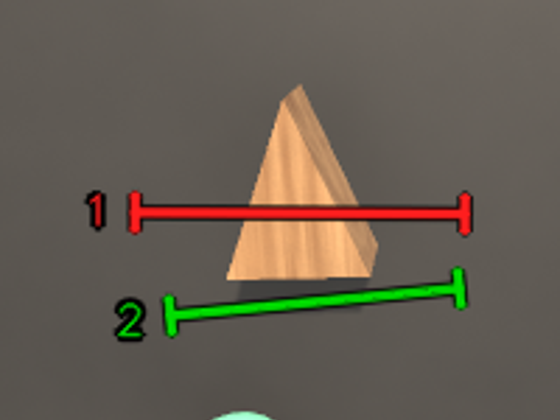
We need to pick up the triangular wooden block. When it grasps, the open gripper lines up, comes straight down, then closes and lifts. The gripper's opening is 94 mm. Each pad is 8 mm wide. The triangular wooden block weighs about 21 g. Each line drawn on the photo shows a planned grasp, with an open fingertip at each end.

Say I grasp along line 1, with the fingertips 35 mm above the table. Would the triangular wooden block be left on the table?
Yes.
